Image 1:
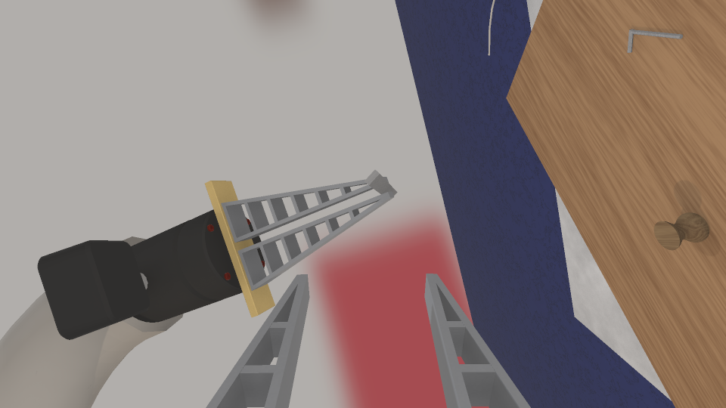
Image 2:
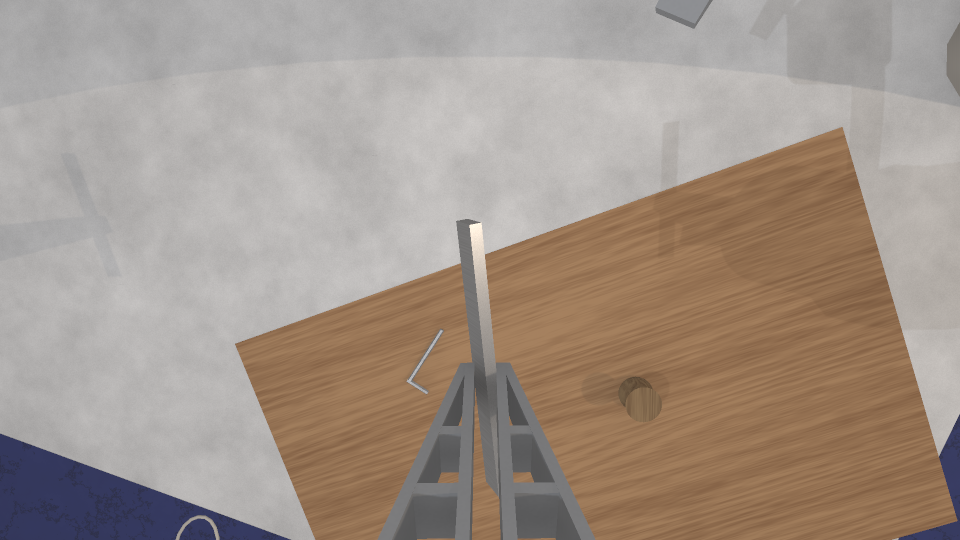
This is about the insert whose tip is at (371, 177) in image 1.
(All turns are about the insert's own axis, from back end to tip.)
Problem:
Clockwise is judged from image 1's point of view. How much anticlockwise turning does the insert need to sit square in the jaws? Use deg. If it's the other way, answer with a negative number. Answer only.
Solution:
-27
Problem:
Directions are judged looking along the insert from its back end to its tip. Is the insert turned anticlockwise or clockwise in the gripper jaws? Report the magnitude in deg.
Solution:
27° clockwise
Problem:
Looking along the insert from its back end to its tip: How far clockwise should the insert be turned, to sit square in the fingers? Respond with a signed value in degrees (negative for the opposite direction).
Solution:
-27
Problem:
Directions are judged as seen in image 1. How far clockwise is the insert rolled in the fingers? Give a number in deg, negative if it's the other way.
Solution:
-27
